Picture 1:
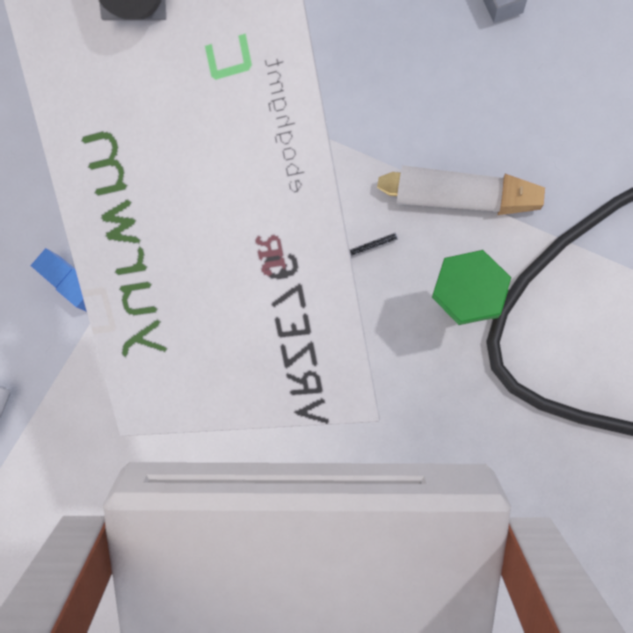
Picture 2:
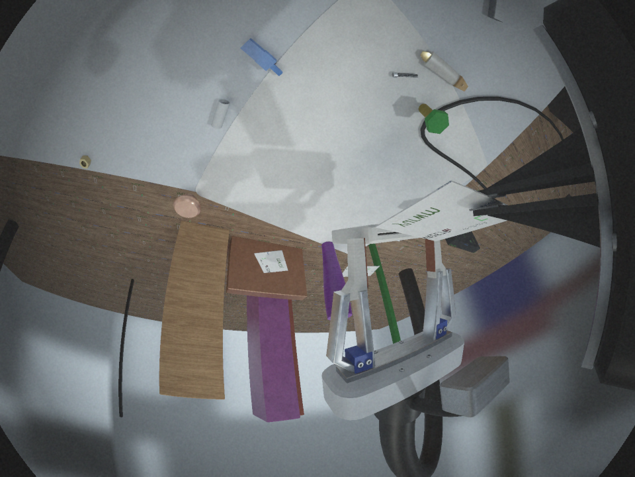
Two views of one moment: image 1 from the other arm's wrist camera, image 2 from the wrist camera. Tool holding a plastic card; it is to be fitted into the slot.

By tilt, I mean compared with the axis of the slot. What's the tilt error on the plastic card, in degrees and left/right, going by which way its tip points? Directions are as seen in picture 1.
11° right
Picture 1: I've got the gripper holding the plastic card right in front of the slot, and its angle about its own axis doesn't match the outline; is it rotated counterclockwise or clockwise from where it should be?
It's rotated 17° clockwise from where it should be.
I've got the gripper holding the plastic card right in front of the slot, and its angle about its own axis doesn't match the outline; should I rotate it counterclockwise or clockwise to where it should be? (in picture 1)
Rotate it 17° counterclockwise.
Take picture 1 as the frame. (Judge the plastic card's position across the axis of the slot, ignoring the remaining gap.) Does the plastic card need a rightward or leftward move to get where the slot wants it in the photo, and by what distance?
Rightward, 8.5 mm
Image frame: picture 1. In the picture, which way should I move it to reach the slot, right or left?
right
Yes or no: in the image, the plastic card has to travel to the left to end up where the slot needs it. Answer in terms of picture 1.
No
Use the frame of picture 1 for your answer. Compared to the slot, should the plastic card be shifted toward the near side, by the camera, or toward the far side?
Toward the far side, 1.1 mm.
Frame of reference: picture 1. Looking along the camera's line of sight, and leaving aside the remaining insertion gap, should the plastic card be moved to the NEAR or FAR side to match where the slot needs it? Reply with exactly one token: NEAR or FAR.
FAR
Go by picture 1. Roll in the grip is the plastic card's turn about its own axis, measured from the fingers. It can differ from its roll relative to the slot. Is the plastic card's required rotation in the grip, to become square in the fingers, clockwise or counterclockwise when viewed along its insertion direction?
Counterclockwise
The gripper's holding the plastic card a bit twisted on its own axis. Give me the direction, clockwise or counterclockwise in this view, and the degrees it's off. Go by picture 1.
Clockwise, 16°
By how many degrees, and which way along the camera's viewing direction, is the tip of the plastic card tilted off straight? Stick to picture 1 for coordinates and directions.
10° toward the camera
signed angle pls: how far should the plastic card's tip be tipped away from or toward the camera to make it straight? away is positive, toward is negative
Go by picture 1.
+10°
